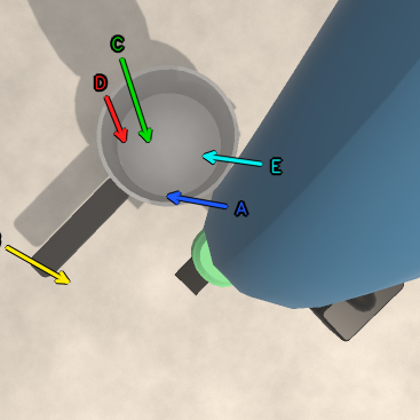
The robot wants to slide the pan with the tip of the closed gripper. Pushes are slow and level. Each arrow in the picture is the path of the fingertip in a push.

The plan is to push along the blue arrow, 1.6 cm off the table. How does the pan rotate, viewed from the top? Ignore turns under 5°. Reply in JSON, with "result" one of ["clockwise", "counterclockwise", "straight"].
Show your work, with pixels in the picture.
The push goes from (225, 206) to (169, 196).
In the picture, it goes mostly left.
The center of mass is at (163, 146).
The push's line passes below the center of mass.
Pushing left, below the center of mass, turns it clockwise.
Answer: {"result": "clockwise"}
